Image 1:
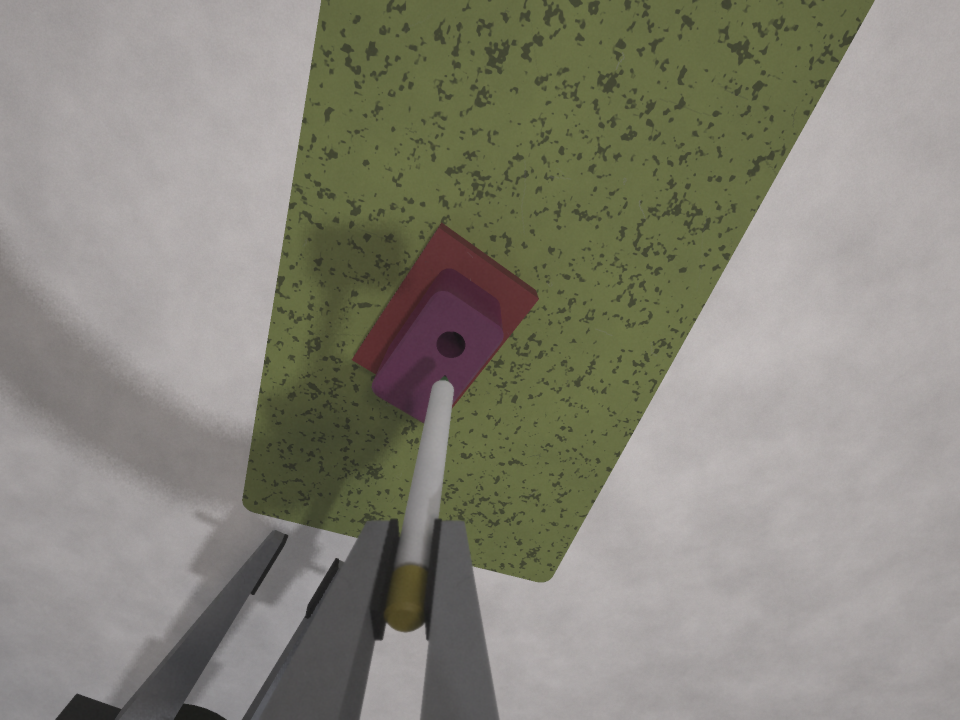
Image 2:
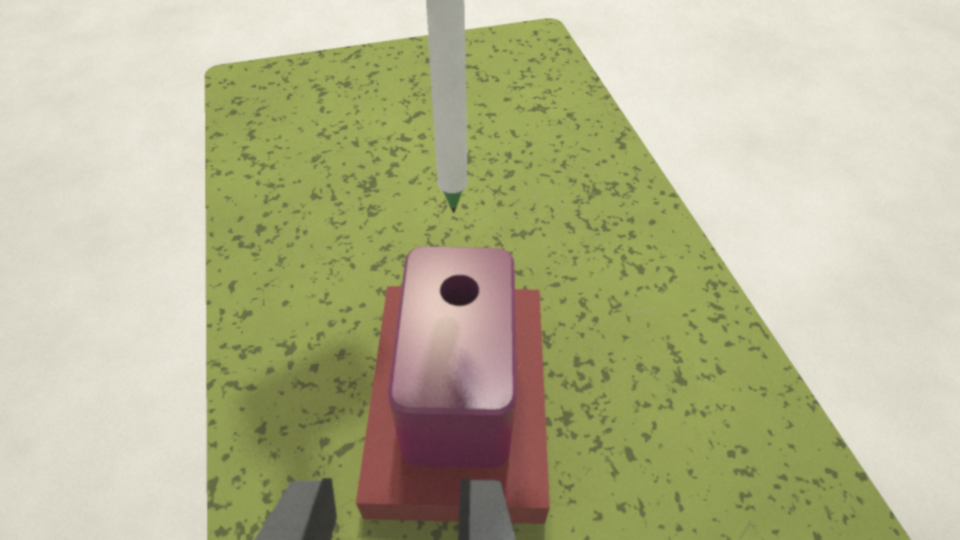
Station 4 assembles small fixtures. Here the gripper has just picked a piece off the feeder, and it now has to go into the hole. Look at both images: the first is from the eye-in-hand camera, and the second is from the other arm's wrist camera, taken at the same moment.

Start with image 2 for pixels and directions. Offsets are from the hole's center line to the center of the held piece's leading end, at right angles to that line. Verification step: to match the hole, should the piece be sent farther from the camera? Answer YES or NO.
NO

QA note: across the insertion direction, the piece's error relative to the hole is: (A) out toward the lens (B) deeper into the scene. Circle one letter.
B

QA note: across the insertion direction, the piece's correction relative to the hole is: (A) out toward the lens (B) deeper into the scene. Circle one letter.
A

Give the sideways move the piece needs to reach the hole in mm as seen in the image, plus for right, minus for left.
+1.1 mm

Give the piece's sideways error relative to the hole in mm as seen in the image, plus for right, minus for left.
-1.1 mm

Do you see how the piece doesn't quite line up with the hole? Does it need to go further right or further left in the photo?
It needs to go further right.
